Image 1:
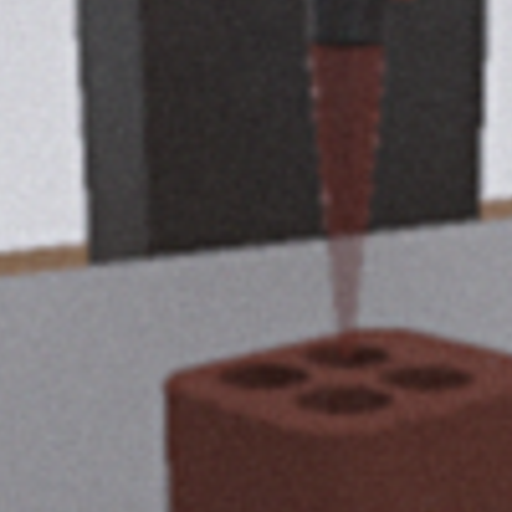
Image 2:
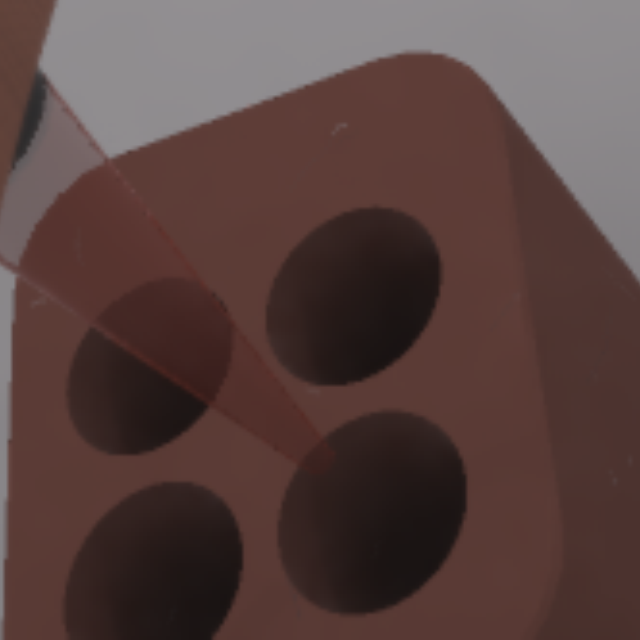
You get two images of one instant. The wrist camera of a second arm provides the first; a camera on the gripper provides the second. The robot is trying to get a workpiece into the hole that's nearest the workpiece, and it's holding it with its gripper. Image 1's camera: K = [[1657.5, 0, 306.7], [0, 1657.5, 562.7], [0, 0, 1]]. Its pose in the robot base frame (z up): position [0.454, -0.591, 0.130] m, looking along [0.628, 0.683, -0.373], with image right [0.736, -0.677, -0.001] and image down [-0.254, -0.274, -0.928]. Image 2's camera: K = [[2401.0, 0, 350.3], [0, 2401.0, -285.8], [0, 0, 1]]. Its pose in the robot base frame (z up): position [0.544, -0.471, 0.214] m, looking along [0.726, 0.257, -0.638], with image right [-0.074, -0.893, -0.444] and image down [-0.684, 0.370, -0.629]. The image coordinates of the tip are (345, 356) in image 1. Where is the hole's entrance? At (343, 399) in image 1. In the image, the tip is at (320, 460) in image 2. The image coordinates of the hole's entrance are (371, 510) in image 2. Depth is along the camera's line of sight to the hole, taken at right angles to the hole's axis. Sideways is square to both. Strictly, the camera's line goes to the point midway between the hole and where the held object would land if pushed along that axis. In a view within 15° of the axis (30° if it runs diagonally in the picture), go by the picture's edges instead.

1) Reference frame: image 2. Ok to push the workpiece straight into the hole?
Yes. It's lined up and straight, so push it straight in.
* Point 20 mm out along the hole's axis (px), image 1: (344, 280)
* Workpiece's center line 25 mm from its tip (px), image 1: (346, 204)
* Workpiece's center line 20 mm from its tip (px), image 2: (194, 342)
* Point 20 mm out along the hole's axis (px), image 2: (252, 397)
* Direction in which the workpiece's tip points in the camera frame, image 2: [0.45, 0.63, 0.64]
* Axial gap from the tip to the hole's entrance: 7.0 mm
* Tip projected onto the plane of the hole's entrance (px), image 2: (359, 498)
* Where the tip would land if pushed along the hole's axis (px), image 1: (345, 397)
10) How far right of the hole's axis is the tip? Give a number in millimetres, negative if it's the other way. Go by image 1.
+0.3
